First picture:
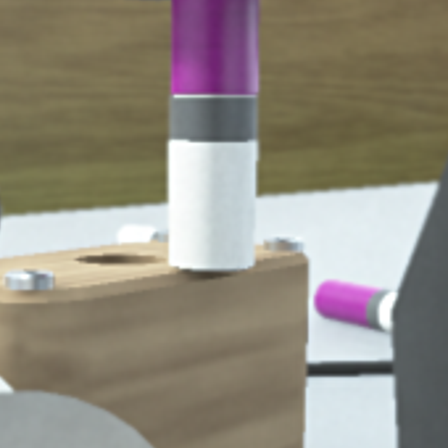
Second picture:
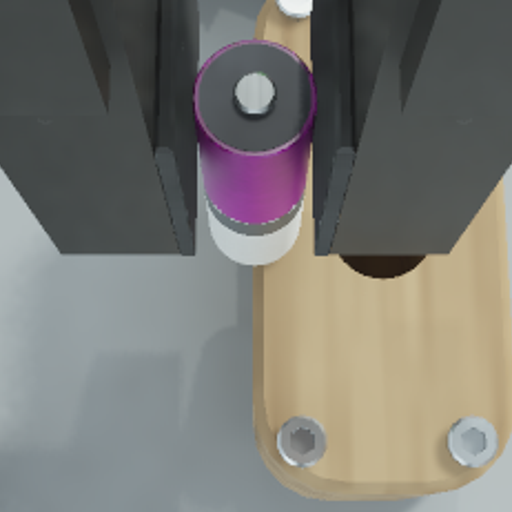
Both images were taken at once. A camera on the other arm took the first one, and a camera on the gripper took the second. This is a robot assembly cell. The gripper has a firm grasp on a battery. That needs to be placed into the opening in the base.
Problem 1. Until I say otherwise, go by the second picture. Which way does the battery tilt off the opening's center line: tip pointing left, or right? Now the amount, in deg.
0 degrees
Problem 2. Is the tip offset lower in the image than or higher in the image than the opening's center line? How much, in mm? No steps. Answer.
0.6 mm higher
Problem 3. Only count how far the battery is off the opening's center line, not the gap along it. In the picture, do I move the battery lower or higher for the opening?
Move it lower in the picture.
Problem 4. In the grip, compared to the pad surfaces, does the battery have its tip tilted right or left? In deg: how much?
0 degrees
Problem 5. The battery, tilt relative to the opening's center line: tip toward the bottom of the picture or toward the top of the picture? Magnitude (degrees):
0 degrees
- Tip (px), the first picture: (211,267)
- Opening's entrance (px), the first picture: (121,259)
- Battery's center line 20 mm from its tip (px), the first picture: (213,101)
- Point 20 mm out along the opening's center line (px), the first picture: (121,101)
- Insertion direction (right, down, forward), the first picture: [-0.01, 0.97, 0.23]
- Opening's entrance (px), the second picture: (381,227)
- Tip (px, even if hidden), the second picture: (254,221)
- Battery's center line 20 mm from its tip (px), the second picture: (254,175)
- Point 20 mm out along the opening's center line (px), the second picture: (400,182)
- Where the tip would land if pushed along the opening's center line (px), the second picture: (254,221)
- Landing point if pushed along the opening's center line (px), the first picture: (211,268)
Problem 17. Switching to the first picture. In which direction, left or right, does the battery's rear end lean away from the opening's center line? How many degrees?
0 degrees
